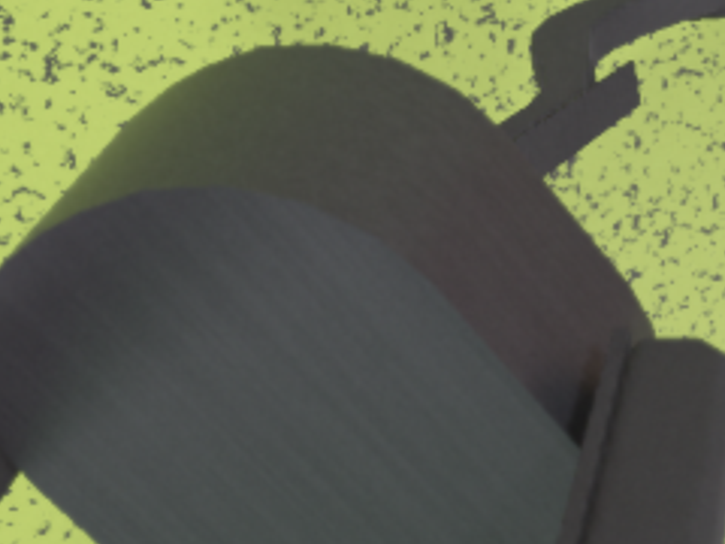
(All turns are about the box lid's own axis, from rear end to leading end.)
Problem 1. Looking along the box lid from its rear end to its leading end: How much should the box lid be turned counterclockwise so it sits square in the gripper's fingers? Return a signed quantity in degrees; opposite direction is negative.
-30

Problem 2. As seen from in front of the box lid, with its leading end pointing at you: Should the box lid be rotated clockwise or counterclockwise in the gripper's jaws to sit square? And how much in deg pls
Counterclockwise, 30°

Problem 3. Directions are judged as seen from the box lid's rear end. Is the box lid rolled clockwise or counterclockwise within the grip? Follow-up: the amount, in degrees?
Counterclockwise, 30°
